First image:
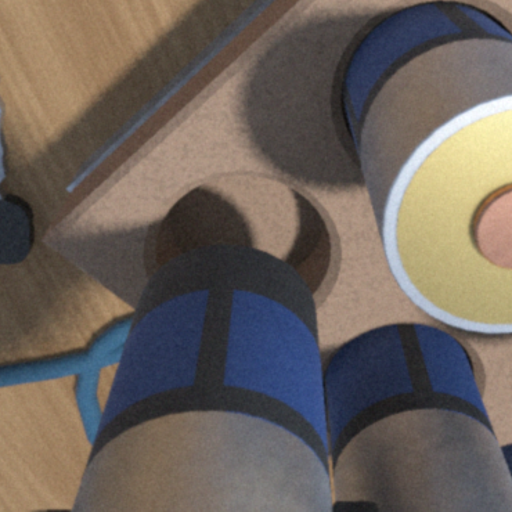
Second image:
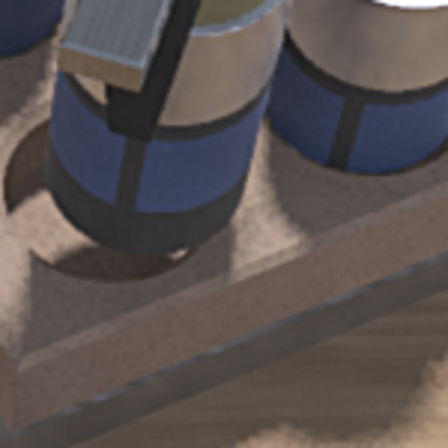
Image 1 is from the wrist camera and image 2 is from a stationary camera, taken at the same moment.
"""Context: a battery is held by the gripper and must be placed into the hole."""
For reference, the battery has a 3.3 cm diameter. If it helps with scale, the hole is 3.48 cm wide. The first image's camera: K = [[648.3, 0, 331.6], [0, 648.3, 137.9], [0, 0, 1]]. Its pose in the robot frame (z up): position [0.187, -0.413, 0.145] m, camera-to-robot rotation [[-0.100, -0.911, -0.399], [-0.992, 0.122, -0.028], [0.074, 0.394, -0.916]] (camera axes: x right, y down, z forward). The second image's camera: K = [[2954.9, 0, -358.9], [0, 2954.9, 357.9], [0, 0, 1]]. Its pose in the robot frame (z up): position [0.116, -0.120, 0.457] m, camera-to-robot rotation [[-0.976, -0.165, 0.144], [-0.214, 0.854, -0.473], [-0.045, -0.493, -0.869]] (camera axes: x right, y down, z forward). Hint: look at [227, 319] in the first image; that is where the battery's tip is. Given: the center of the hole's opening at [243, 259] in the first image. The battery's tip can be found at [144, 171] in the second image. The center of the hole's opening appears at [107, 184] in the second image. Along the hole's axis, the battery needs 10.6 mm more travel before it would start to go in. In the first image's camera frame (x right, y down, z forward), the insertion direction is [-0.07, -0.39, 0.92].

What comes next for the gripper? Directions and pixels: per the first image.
Move the battery 2 mm right and 6 mm closer to the camera. Then guide it straight in.
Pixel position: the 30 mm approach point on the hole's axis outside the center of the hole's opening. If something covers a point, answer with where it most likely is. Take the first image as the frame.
[234, 368]
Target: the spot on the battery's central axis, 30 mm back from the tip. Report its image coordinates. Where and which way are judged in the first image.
[212, 455]
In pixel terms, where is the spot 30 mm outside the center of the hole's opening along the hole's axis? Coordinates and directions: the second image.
[124, 81]
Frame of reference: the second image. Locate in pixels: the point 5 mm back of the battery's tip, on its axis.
[147, 154]
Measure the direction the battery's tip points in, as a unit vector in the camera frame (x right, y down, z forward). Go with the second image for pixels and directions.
[0.04, 0.49, 0.87]
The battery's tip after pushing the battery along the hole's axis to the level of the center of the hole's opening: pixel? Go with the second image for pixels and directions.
[138, 205]
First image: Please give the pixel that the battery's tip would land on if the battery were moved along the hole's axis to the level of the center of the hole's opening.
[231, 284]
